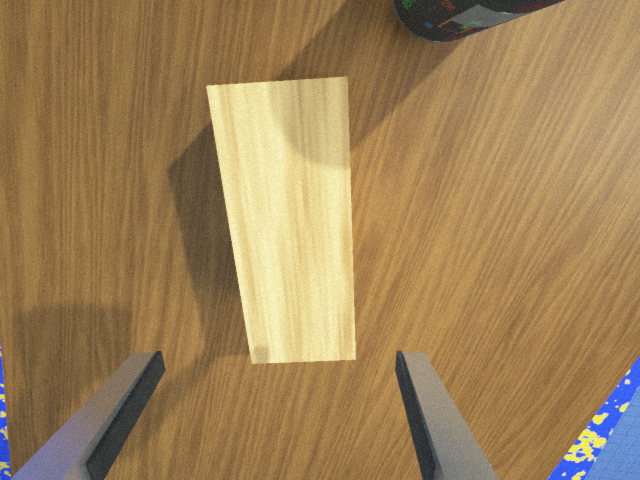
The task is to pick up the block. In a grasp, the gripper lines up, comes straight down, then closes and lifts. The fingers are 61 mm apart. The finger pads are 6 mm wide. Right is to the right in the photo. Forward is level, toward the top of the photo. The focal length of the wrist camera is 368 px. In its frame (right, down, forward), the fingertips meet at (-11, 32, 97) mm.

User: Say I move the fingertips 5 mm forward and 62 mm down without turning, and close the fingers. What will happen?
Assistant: The fingers miss it, and close on air.

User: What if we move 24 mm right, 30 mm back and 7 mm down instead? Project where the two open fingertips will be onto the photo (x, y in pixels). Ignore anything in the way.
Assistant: (264, 420) and (461, 421)

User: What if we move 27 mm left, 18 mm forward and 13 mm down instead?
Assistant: (75, 275) and (295, 274)

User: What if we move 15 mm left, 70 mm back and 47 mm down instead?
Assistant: (197, 412) and (331, 412)

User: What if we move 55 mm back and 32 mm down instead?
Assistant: (218, 414) and (370, 414)

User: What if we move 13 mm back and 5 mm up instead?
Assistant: (164, 411) and (395, 411)

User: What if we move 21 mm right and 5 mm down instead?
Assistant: (245, 349) and (468, 349)

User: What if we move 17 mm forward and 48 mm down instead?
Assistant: (209, 234) and (375, 234)

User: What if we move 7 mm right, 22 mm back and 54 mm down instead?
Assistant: (241, 314) and (386, 314)
